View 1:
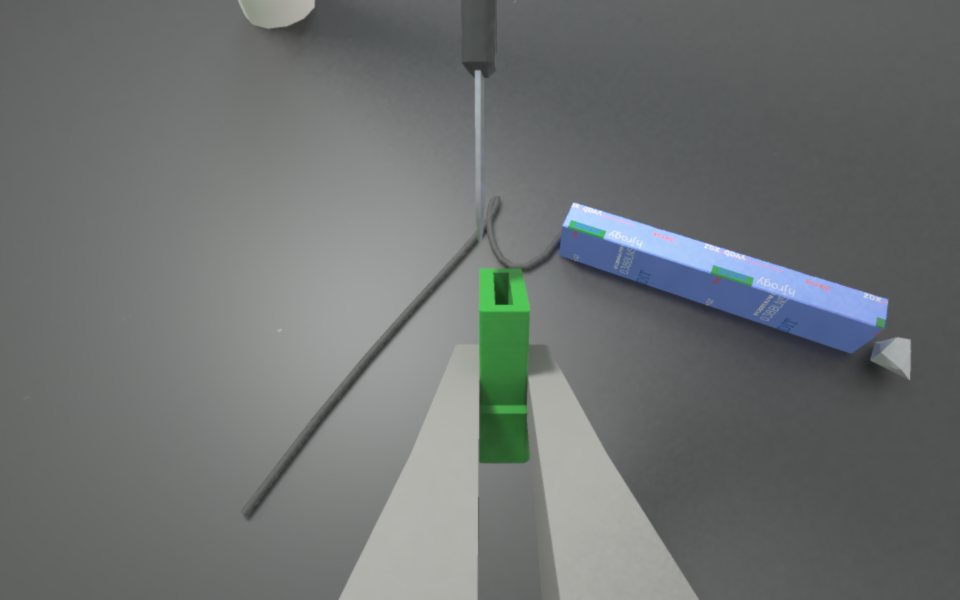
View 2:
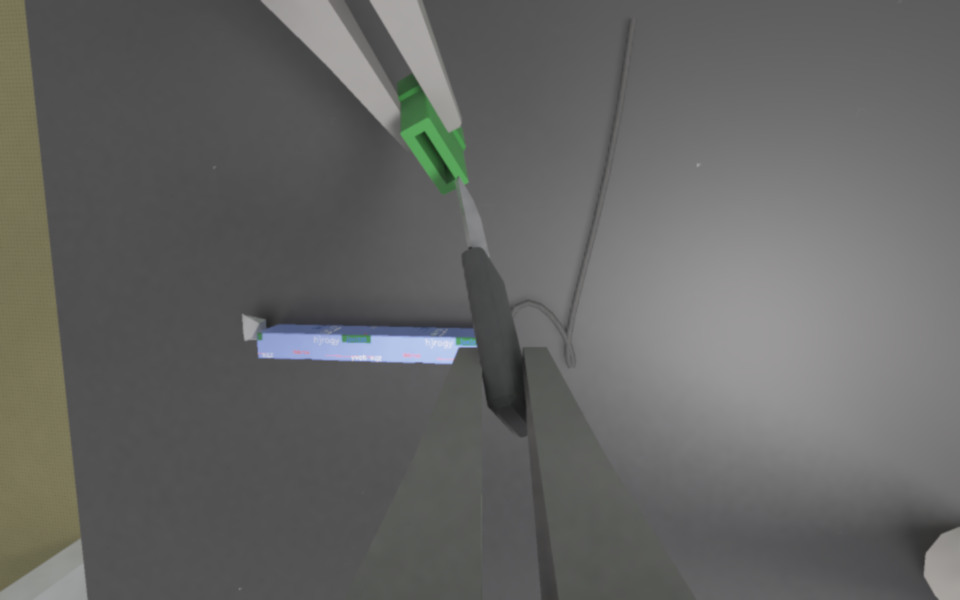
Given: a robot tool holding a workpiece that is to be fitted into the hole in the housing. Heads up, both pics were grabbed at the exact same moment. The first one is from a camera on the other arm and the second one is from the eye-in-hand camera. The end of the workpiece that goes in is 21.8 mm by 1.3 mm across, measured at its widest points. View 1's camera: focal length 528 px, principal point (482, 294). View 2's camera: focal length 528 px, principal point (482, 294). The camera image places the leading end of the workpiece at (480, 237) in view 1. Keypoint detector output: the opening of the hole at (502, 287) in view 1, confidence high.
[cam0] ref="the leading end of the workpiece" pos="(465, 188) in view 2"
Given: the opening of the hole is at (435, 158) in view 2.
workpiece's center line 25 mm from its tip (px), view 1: (480, 150)
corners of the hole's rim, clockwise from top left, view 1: (493, 272), (508, 272), (513, 305), (495, 305)
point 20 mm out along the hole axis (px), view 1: (503, 217)
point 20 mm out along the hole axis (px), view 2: (438, 185)
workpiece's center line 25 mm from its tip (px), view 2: (474, 229)
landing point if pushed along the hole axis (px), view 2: (463, 174)
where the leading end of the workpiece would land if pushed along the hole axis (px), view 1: (480, 273)

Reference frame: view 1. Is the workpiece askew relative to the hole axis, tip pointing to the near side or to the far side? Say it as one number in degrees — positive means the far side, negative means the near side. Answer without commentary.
-4

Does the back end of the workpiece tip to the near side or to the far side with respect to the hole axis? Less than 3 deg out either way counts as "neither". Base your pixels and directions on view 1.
far side

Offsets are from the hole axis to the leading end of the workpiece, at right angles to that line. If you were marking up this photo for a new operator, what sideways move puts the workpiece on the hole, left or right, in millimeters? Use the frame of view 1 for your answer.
Right, 6 mm

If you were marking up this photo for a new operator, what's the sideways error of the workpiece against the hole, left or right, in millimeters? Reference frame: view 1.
Left, 6 mm

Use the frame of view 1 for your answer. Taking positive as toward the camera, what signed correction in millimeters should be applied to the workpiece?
+12 mm

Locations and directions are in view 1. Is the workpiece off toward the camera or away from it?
away

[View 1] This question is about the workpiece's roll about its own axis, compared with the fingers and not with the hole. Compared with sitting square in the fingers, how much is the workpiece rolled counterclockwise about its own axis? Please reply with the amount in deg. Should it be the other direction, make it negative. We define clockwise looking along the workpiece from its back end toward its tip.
+23

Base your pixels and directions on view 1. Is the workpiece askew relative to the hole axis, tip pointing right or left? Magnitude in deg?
0 deg

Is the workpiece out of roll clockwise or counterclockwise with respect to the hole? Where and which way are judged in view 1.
clockwise
